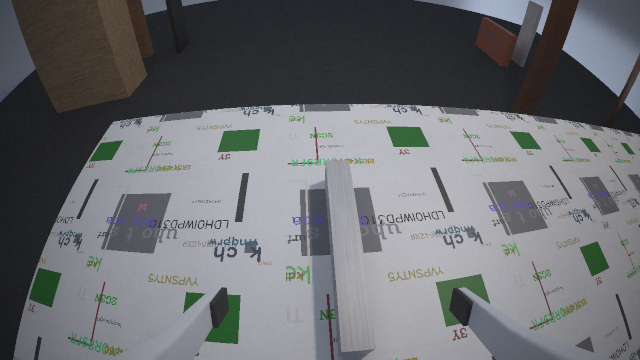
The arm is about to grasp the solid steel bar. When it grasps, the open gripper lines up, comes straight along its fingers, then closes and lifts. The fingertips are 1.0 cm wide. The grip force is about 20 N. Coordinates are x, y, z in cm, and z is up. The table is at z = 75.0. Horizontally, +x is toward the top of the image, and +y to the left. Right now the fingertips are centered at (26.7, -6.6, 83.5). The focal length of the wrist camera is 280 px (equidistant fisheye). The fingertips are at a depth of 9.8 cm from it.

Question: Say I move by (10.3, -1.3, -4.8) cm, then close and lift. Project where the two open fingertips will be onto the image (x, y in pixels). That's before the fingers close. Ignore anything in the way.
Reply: (287, 182) and (406, 185)

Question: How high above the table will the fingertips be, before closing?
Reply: 3.6 cm

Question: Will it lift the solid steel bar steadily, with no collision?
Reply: No.
